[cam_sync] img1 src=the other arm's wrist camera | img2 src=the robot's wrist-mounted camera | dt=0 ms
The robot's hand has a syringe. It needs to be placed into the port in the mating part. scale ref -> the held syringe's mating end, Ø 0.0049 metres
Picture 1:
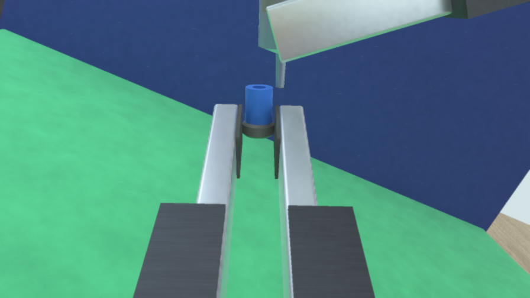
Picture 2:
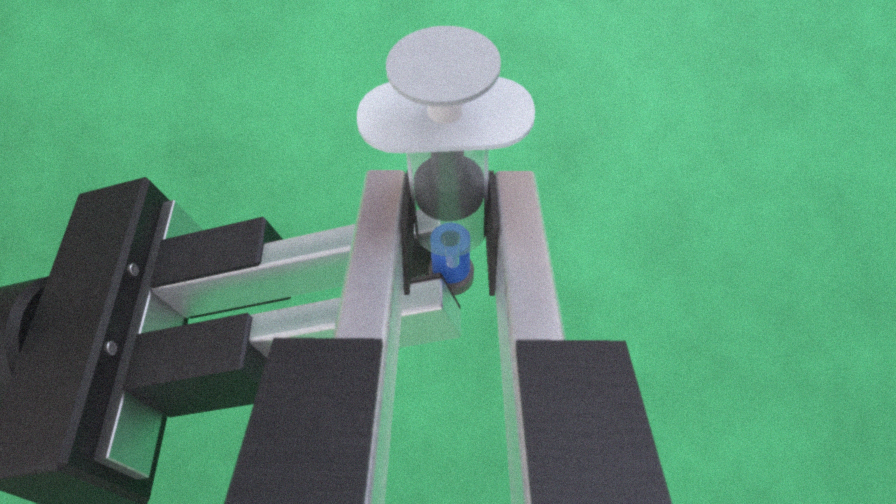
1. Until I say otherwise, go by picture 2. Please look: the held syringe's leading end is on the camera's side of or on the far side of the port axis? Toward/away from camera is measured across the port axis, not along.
camera's side
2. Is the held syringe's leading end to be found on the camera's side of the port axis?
yes
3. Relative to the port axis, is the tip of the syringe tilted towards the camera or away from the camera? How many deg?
0°
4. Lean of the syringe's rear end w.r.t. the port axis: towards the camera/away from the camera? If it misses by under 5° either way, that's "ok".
ok
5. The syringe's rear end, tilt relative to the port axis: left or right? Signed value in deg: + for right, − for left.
-1
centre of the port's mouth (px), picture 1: (259, 87)
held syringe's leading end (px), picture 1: (279, 87)
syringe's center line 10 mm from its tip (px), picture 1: (280, 66)
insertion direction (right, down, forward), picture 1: [-0.02, 0.94, 0.35]
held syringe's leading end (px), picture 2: (452, 262)
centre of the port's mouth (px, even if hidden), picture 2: (450, 238)
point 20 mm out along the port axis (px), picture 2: (449, 199)
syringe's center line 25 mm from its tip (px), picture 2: (450, 214)
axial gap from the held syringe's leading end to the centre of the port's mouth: 0.2 mm
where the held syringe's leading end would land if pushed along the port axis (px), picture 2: (452, 263)
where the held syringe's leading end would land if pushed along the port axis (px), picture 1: (279, 87)
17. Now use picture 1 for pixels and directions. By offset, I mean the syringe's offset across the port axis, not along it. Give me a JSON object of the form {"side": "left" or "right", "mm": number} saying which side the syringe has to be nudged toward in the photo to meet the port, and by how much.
{"side": "left", "mm": 9.9}
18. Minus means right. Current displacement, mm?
-9.9 mm
